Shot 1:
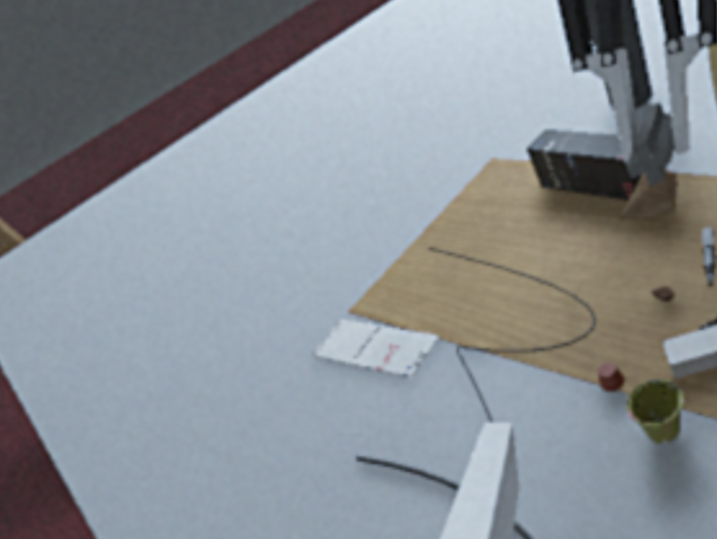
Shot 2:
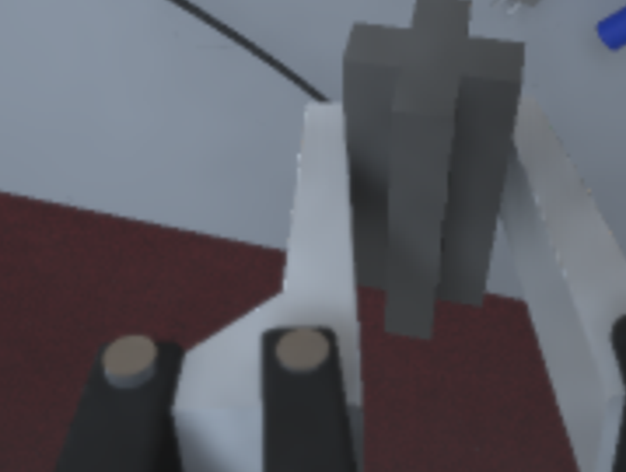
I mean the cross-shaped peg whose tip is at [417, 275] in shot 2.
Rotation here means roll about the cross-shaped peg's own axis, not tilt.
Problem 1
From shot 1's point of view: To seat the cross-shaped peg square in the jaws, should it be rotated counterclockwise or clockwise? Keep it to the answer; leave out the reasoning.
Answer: clockwise
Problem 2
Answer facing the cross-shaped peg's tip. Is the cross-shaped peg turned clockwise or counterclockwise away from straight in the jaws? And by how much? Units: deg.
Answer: counterclockwise, 14°
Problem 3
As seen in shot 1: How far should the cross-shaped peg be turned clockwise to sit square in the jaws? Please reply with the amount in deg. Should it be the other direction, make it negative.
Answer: 14
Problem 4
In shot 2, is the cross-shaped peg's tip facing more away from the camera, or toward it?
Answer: away
